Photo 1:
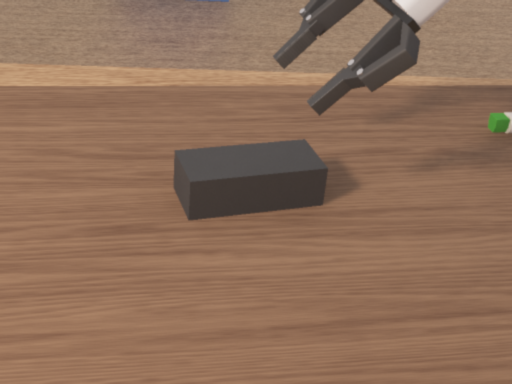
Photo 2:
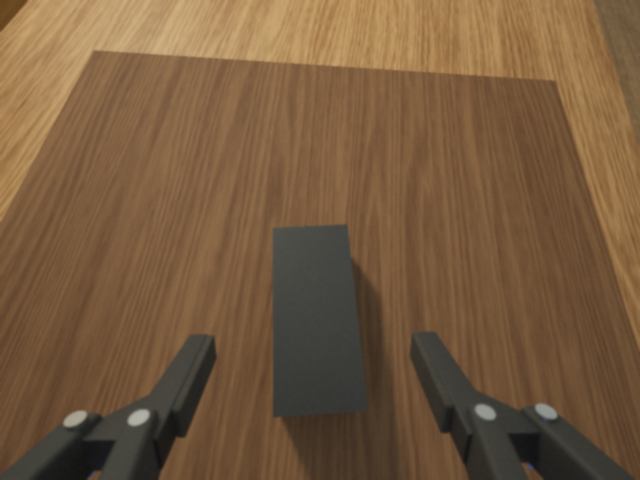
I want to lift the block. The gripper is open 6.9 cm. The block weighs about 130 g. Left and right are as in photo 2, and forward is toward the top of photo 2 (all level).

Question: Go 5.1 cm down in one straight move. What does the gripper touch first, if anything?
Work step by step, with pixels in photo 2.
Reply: Path of the gripper's tip: [313, 345] to [313, 359]
Height above the table: 8.9 cm to 3.9 cm
Nothing is in the way.
Answer: Nothing
